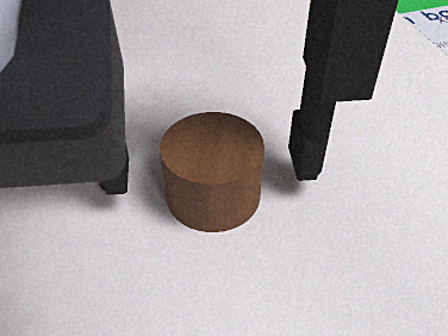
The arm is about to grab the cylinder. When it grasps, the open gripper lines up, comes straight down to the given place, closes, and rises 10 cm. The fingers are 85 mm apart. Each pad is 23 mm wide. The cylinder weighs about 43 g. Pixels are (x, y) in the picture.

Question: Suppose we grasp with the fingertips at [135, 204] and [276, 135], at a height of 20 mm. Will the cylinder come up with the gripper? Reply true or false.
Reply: true
